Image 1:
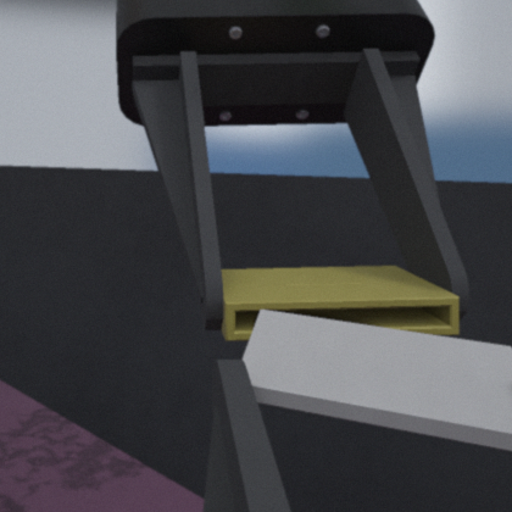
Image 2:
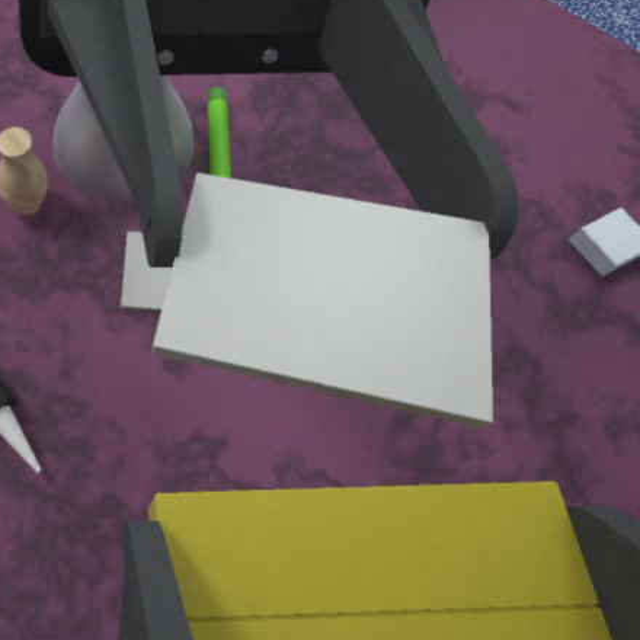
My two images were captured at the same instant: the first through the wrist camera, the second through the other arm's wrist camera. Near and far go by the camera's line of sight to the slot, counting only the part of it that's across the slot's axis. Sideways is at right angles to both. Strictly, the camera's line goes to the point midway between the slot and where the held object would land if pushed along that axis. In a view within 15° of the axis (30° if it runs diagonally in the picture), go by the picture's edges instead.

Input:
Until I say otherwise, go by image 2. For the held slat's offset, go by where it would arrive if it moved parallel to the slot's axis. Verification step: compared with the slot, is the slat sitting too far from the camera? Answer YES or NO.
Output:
NO

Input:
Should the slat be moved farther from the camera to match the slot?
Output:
Yes

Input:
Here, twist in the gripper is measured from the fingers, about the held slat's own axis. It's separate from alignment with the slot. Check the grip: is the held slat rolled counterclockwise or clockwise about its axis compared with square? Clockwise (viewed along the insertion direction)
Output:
Clockwise

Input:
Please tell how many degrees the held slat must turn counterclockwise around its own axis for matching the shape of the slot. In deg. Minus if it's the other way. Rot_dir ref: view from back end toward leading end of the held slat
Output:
5

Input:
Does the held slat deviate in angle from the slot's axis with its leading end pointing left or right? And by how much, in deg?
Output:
Left, 16°

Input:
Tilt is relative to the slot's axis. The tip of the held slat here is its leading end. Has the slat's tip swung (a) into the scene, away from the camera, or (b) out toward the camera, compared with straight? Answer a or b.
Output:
b

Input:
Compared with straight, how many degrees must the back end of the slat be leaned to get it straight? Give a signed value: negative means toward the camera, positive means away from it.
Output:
-10°
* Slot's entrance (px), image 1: [343, 319]
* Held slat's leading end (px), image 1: [378, 333]
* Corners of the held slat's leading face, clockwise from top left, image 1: [260, 309], [510, 346], [508, 360], [259, 321]
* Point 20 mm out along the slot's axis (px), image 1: [370, 343]
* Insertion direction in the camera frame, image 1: [-0.03, -0.04, 1.00]
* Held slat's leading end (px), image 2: [312, 386]
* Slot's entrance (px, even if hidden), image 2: [345, 493]
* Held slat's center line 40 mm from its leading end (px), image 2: [333, 211]
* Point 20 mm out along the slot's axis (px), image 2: [321, 379]
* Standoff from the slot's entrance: 18.2 mm
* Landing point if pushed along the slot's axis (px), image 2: [333, 492]
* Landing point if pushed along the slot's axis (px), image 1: [352, 312]
